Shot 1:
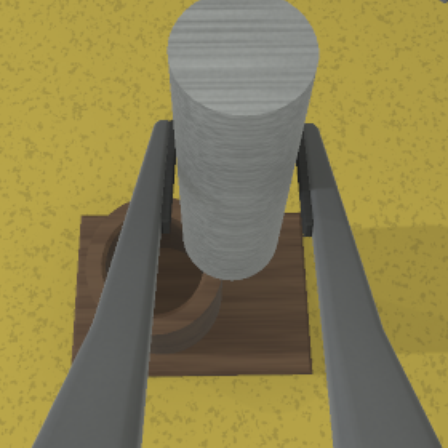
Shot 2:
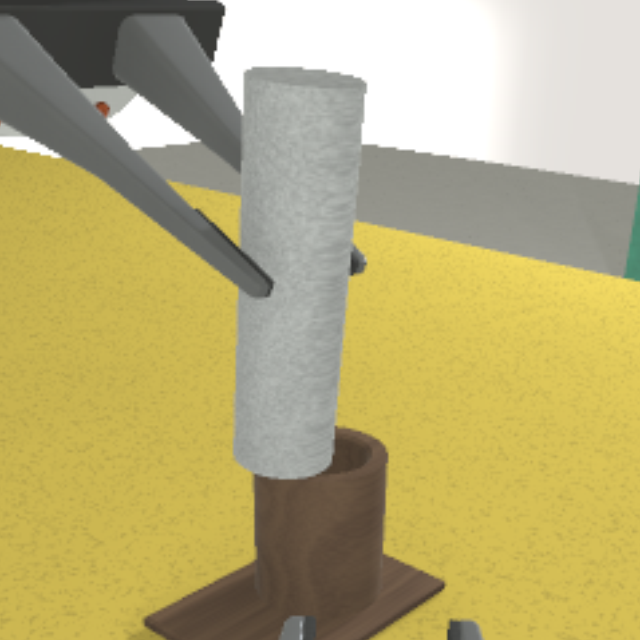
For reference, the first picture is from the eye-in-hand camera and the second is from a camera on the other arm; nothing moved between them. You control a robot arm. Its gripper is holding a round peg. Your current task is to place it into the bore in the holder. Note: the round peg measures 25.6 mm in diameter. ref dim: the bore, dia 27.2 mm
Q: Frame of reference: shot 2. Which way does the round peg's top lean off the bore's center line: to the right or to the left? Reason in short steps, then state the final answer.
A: Lower end at [282, 454]
50 mm back along its center line: [294, 263]
If it were straight, that would be at [281, 258]
The difference has a component of 13.5 px to the right
At about 4.33 px/mm, that's 13.5 / 4.33 = 3.1 mm
Its top leans asin(3.1 / 50) = 4° that way, so its lower end points to the left
So: right

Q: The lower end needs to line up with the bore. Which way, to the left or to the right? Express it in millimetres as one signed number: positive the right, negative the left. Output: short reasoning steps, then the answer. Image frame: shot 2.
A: Lower end at [282, 454], bore at [320, 451]
Gap along the axis ≈ 8.0 mm
Pushed straight in, it lands at [283, 481]
Its miss has a component of 37.2 px to the left
Scale that way ≈ 3.69 px/mm
Offset = 37.2 / 3.69 = 10.1 mm
So: 10.1

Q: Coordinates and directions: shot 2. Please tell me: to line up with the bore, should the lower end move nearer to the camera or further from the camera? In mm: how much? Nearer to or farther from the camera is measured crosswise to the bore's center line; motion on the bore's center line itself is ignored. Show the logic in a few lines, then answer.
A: Shot 2: lower end at [282, 454], bore at [320, 451]
Shot 1: lower end at [230, 233], bore at [154, 262]
Let g be the gap along the axis, d the offset away from shot 2's camera, and s the offset to the right in shot 2
s ≈ -10.1 mm
In shot 2 it looks -0.8 mm out along the axis: 0.91 g + 0.42 d + 0.01 s = -0.8
In shot 1 it looks 21.6 mm across the axis (right is positive): -0.9 d - 0.43 s = 21.6
Solving: g = 8.1 mm, d = -19.2 mm
So: 19.2 mm further

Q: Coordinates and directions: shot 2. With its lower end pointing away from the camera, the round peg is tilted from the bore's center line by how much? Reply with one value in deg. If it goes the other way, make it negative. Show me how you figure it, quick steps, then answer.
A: If it were straight, the round peg would be seen about 65° from end-on
It's seen about 61° from end-on
Its top leans 65 - 61 = 4° nearer to the camera, so its lower end points further from the camera
So: 4
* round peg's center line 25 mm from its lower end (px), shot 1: [232, 196]
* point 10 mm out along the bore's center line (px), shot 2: [320, 418]
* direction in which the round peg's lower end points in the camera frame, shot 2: [-0.09, 0.83, 0.55]
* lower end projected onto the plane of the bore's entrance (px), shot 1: [229, 240]
